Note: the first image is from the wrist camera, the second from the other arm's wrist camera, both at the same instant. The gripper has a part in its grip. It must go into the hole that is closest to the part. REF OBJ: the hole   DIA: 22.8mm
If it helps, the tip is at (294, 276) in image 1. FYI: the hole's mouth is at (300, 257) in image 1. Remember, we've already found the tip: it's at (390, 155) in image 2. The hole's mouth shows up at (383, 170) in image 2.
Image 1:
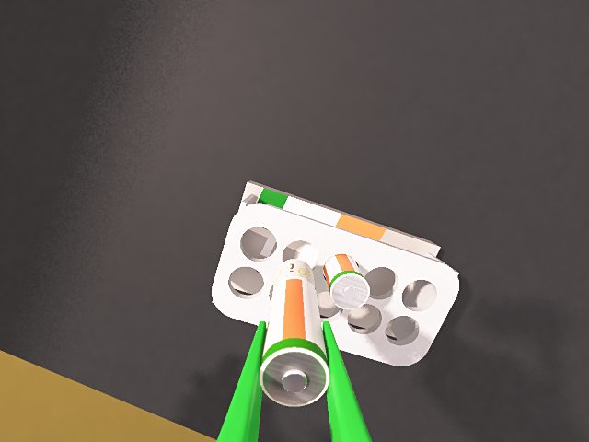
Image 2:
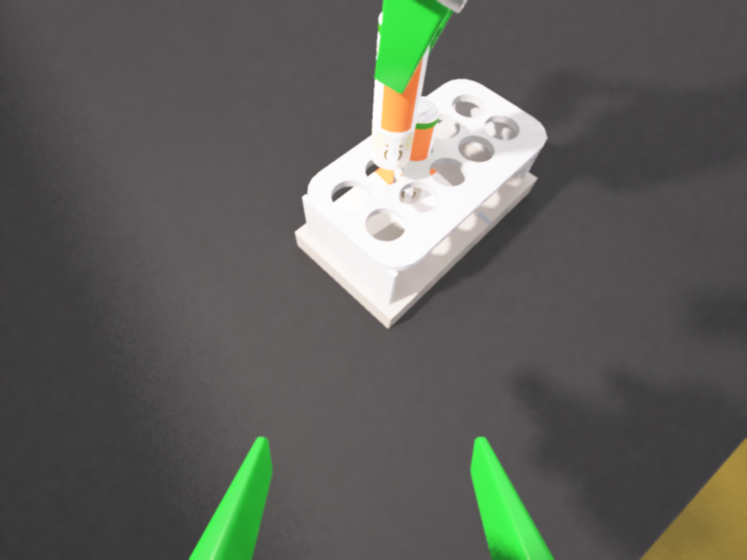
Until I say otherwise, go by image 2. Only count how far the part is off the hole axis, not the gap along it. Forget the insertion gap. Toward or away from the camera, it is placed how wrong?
Too much toward the camera
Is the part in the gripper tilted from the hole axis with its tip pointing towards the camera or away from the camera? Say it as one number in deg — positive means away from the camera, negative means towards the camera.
0
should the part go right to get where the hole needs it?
no
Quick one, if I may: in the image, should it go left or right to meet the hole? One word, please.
left
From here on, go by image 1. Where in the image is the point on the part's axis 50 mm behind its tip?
(294, 334)
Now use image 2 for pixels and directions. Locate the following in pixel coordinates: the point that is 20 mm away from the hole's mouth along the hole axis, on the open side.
(386, 144)
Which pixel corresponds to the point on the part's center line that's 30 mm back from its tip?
(396, 108)
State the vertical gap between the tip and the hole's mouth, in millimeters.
17.1 mm
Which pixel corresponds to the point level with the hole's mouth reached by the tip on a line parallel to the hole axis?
(387, 177)
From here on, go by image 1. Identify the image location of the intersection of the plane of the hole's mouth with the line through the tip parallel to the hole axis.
(294, 264)
